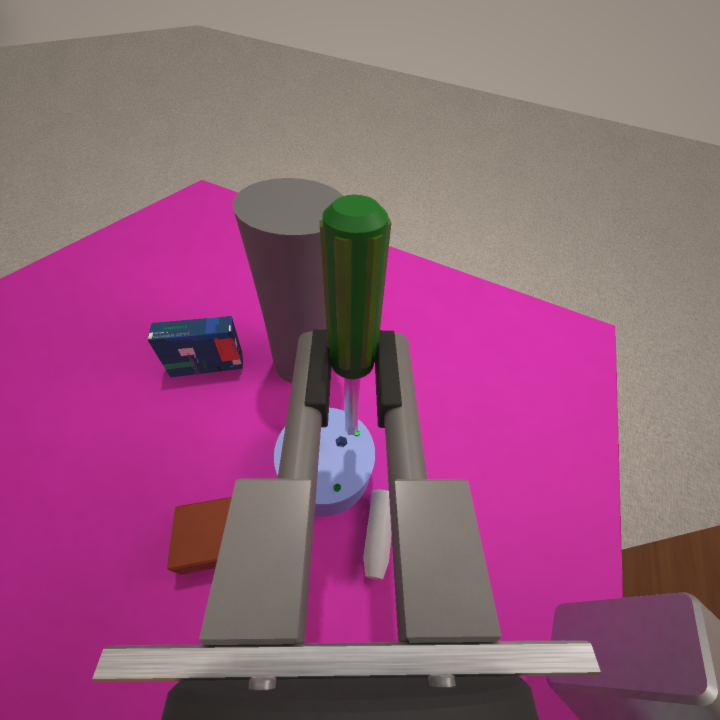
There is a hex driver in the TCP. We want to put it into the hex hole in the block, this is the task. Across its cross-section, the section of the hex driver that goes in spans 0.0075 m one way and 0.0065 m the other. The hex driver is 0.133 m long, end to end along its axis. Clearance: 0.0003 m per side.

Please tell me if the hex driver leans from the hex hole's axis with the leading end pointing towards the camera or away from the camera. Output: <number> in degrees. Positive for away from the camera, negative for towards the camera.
-1
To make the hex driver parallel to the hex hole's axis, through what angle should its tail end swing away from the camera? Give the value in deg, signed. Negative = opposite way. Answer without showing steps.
-1
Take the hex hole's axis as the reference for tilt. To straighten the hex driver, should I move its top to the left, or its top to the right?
Top to the right
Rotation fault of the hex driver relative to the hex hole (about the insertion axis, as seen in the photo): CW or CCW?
CCW
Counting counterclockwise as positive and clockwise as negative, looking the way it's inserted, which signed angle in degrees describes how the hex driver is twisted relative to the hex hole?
18°
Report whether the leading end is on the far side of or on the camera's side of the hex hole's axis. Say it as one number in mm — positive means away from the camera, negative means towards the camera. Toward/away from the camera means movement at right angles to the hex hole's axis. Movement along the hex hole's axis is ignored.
-1.5
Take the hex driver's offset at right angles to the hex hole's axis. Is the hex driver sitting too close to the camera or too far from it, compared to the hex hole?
Too close
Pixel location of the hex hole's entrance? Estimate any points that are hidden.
(341, 441)
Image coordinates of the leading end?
(351, 430)
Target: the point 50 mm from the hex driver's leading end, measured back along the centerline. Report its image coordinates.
(352, 379)
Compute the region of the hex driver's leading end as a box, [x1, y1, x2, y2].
[346, 425, 356, 434]
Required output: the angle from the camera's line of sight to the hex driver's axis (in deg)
28°
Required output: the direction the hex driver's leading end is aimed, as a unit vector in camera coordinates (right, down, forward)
[-0.03, 0.64, 0.77]
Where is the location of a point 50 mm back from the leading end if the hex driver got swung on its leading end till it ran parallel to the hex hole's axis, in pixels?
(358, 381)
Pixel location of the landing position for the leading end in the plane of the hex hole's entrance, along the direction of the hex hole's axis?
(349, 444)
